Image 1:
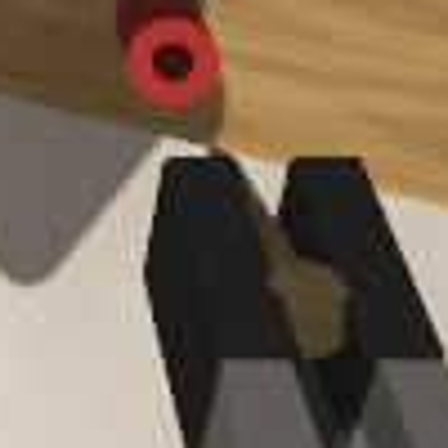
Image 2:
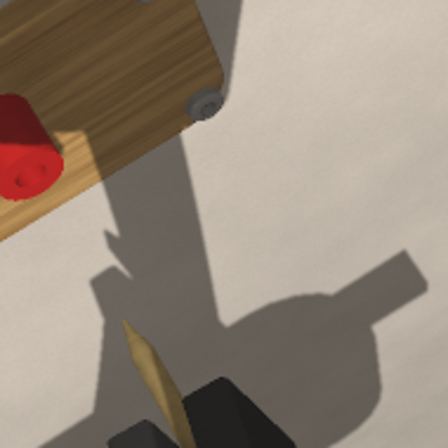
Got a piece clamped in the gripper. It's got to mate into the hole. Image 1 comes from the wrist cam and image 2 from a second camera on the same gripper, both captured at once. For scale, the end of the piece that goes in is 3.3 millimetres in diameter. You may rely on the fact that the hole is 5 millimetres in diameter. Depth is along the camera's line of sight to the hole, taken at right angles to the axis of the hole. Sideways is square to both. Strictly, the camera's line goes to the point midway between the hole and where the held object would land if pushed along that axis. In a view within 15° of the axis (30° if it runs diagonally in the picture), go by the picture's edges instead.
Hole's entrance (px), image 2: (31, 176)
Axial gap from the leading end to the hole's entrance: 25.4 mm
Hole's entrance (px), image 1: (173, 62)
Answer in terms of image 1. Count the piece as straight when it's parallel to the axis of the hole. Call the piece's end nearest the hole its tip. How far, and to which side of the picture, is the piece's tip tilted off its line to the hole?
4° to the left
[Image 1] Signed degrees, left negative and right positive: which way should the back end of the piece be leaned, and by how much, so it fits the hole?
-4°
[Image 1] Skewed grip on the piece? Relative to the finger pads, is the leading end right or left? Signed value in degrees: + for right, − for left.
4
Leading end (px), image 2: (123, 320)
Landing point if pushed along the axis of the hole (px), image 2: (41, 179)
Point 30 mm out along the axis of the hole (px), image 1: (224, 193)
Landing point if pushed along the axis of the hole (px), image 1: (169, 43)
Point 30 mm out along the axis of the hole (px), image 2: (130, 348)
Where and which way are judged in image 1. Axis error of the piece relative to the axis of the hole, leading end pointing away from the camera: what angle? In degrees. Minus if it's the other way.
5
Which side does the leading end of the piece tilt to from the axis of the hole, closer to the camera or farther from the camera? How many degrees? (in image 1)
5° farther
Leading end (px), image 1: (210, 148)
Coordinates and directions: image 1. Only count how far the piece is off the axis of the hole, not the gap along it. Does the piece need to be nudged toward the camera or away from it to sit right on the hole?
Away from it
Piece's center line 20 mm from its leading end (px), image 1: (264, 238)
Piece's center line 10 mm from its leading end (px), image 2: (163, 390)
